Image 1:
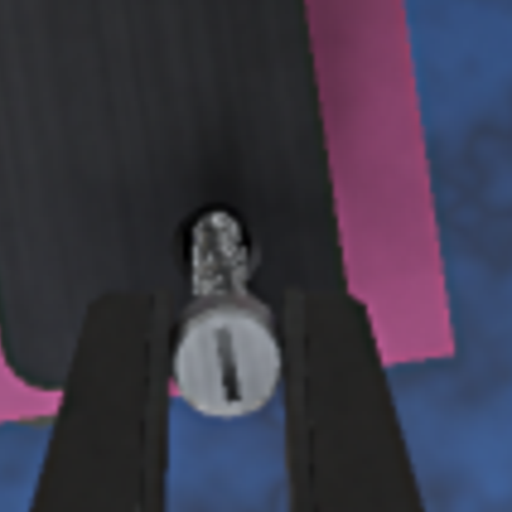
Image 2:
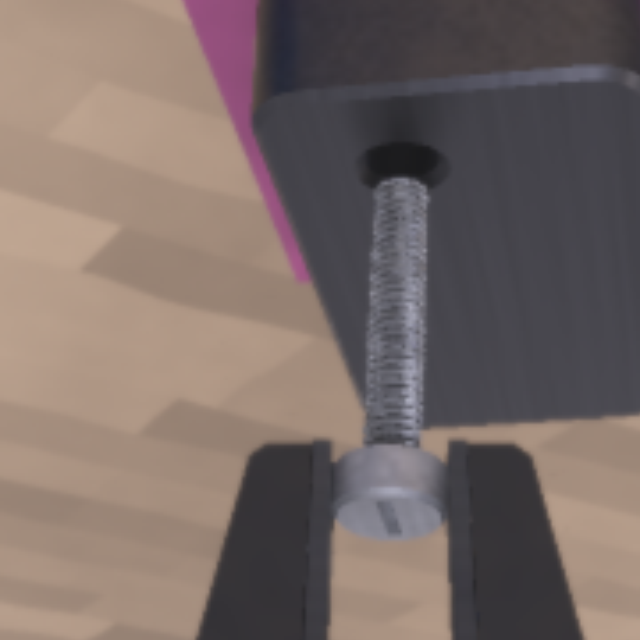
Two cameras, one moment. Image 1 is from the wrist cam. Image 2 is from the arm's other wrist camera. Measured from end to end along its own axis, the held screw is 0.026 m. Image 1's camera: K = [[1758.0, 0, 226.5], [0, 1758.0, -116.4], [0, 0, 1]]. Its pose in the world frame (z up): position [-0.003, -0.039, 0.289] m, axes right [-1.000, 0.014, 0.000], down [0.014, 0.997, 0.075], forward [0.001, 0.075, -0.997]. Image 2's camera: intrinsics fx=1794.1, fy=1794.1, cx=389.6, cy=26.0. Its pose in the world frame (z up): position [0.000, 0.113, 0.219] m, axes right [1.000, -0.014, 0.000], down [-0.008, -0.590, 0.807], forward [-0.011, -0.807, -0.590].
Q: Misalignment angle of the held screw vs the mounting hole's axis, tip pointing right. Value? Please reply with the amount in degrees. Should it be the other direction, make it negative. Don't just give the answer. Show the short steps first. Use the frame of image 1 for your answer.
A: Tip at [216, 235]
20 mm back along its center line: [224, 332]
If it were straight, that would be at [214, 315]
The difference has a component of 10.5 px right
At about 14.5 px/mm, that's 10.5 / 14.5 = 0.7 mm
Its rear end leans asin(0.7 / 20) = 2° that way, so its tip points left
Answer: -2
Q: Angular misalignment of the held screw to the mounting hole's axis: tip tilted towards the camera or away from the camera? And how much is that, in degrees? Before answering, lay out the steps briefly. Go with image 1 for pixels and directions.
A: Tip at [216, 235]
20 mm back along its center line: [224, 332]
If it were straight, that would be at [214, 315]
The difference has a component of 16.8 px away from the camera
At about 14.19 px/mm, that's 16.8 / 14.19 = 1.2 mm
Its rear end leans asin(1.2 / 20) = 3° that way, so its tip points towards the camera
Answer: Towards, 3°
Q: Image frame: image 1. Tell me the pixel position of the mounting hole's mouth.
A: [216, 248]
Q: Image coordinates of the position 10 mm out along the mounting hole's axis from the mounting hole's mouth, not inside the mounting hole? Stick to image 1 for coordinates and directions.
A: [215, 285]
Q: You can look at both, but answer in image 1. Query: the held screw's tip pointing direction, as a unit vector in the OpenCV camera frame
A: [-0.04, -0.13, 0.99]
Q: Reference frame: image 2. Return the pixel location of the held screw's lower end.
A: [401, 191]
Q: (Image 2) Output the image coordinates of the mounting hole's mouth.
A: [401, 168]
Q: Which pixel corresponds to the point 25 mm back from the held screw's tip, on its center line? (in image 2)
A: [389, 511]
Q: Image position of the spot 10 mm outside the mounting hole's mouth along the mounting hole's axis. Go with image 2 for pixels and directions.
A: [402, 290]
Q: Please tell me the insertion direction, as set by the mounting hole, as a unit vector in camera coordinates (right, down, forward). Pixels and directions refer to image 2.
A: [0.00, -0.81, 0.59]
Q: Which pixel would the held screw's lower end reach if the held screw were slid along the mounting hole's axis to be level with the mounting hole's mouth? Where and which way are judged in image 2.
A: [401, 178]
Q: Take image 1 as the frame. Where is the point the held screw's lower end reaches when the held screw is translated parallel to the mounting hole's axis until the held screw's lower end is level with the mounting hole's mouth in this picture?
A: [216, 232]
